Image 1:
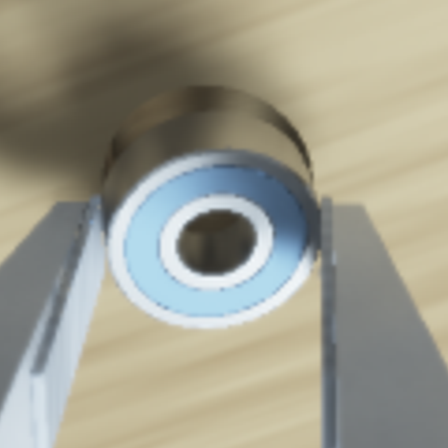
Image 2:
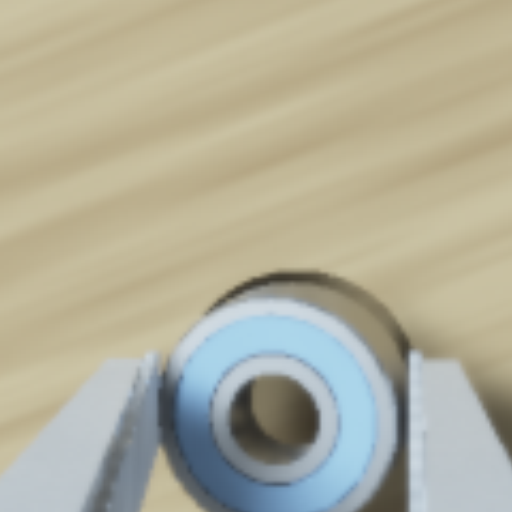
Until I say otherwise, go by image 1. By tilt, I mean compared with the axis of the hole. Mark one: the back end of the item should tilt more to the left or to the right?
left
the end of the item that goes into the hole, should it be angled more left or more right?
right
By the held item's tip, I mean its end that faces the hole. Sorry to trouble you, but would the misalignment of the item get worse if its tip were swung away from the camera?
No
